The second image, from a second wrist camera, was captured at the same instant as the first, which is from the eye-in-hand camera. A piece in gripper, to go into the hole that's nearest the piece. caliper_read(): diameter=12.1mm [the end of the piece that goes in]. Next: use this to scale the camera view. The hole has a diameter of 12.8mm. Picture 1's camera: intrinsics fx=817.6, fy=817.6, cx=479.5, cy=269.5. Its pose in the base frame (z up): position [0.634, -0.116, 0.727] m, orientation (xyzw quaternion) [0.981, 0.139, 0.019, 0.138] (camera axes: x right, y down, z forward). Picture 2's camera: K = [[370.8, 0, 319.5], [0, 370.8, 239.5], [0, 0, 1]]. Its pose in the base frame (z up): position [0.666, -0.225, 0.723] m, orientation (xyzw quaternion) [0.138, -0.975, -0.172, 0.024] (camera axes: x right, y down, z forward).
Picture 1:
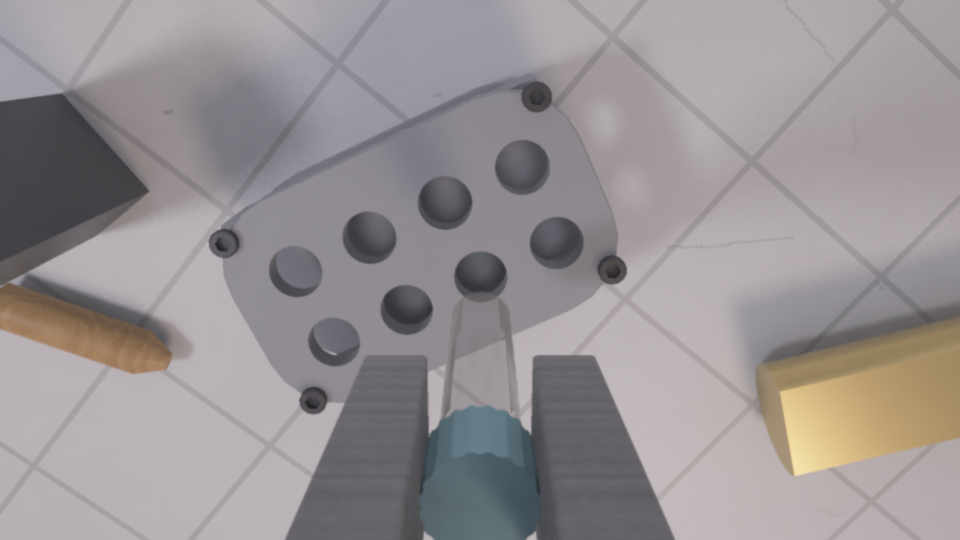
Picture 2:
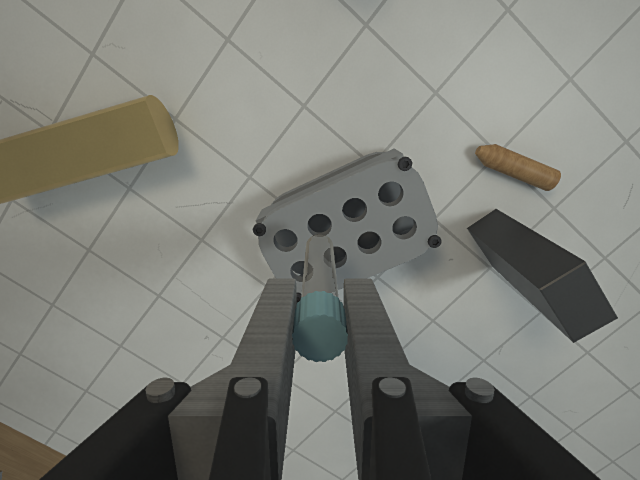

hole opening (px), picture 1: (480, 277)
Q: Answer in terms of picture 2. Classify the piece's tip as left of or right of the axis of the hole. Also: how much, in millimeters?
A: 0.0 mm
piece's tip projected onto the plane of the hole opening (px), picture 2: (319, 225)
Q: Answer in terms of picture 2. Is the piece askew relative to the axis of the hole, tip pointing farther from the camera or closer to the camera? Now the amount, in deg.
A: 0.1 deg farther
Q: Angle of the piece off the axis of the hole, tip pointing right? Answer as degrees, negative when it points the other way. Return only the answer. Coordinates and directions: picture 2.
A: -0.2
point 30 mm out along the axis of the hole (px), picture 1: (480, 318)
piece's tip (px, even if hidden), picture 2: (319, 246)
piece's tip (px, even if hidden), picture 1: (480, 318)
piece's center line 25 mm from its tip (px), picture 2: (319, 269)
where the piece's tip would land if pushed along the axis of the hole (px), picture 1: (480, 277)
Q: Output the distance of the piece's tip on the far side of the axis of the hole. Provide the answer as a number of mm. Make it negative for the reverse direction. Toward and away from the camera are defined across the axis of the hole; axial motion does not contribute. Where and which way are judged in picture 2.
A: 0.0
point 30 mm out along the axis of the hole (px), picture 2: (319, 246)
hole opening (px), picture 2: (319, 225)
